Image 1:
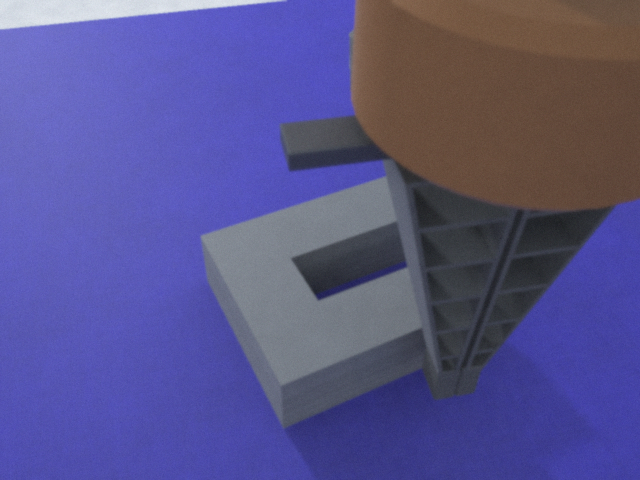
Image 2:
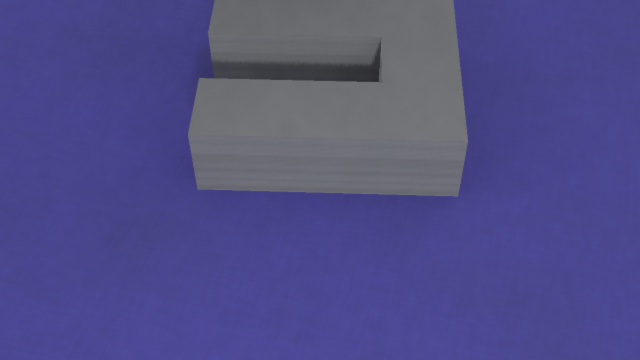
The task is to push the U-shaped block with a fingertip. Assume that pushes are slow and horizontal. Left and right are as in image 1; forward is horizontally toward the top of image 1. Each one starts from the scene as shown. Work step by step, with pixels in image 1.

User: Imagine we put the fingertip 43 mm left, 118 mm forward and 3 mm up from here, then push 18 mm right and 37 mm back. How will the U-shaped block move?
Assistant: Center of mass: (336, 290)
Path: (331, 176) to (371, 227)
Looking along the push, its line passes 32 mm left of the center of mass.
Pushing on the left turns it clockwise.
Answer: It slides, and turns clockwise by about 15° (seen from above).

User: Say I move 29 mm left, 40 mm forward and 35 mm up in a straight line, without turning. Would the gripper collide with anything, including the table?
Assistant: Path of the gripper's tip: (447, 380) to (371, 240)
Height above the table: 13 mm to 48 mm
After 9 mm, a finger hits the U-shaped block at (413, 330).
Answer: Yes
